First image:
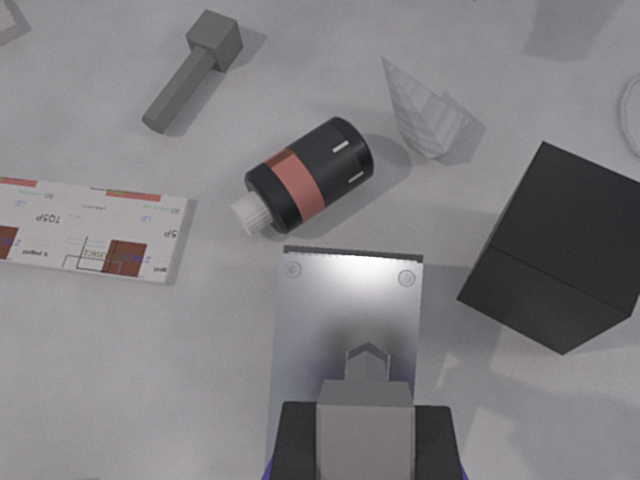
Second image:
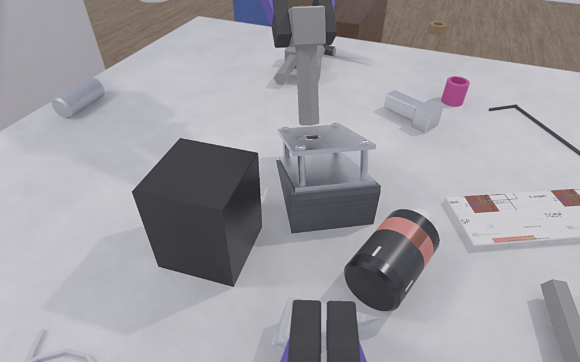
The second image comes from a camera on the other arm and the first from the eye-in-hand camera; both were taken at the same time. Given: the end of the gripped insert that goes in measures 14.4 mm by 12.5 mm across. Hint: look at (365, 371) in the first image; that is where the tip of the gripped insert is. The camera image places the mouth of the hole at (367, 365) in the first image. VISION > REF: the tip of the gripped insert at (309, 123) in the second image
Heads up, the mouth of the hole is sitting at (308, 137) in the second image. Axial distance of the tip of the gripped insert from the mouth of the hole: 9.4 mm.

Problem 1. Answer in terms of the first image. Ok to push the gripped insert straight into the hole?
Not yet. Turn the gripped insert 3.8° clockwise, as seen from its rear end. Then slide it straight in.
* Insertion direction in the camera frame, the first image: [0.09, 0.01, 1.00]
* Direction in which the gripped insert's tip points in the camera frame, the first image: [0.09, 0.01, 1.00]
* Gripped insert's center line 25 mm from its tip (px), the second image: (307, 86)
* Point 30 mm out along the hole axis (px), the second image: (307, 93)
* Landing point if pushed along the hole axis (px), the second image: (309, 137)
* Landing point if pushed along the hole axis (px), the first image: (365, 365)
